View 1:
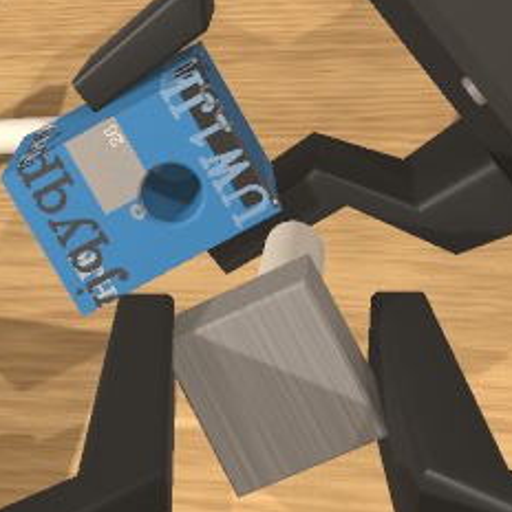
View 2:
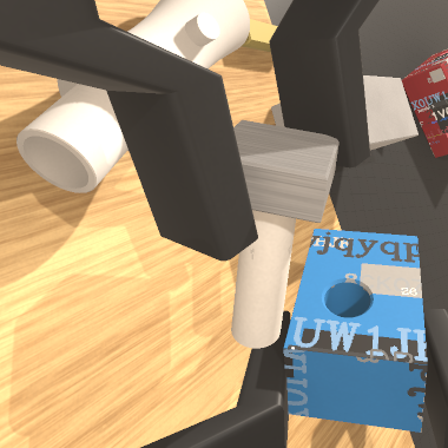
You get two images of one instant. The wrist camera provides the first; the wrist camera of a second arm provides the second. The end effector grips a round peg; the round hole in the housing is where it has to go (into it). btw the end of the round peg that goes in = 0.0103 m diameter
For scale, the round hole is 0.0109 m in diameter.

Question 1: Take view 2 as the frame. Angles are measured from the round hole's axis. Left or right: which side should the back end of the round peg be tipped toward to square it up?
Left
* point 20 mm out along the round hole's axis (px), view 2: [347, 226]
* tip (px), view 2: [256, 329]
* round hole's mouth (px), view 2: [347, 297]
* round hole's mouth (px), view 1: [172, 195]
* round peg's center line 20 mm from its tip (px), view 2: [266, 245]

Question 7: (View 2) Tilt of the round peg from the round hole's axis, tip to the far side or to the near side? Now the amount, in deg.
6° to the near side
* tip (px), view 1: [294, 250]
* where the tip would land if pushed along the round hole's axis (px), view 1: [292, 241]
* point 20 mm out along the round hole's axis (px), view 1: [167, 251]
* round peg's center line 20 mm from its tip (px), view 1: [285, 307]
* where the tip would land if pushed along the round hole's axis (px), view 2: [257, 340]

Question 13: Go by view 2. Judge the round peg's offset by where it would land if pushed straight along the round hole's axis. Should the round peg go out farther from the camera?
Yes

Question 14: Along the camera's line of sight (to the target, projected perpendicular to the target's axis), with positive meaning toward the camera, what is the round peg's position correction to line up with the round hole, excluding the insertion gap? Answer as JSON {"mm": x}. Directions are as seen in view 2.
{"mm": -10.3}
